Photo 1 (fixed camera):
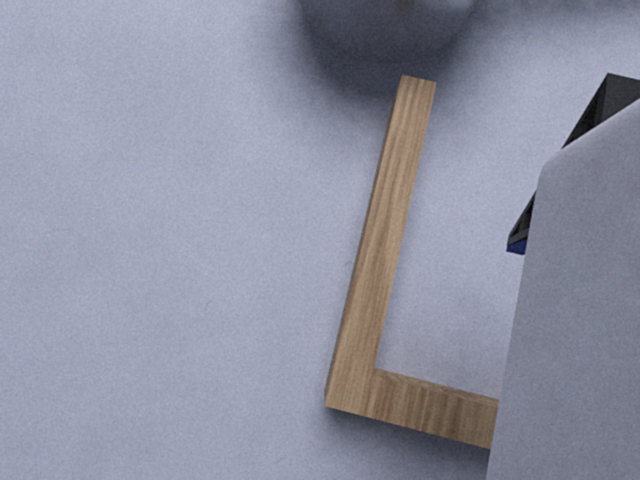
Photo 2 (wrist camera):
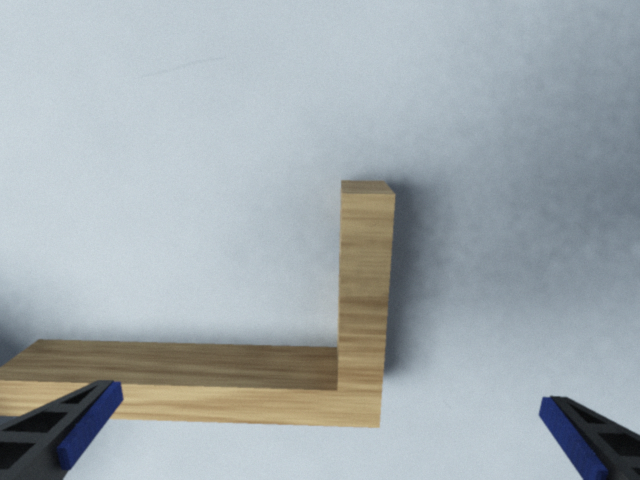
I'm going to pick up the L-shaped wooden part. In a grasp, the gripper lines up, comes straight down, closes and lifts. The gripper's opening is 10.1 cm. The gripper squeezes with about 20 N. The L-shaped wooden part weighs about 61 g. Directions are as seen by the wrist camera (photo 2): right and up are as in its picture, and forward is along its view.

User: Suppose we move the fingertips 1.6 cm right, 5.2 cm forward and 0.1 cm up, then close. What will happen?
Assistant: It's held firmly, and lifts cleanly.

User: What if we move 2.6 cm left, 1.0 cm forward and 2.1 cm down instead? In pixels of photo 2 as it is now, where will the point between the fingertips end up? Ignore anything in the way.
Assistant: [231, 459]

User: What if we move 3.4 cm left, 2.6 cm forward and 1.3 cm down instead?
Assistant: [217, 404]
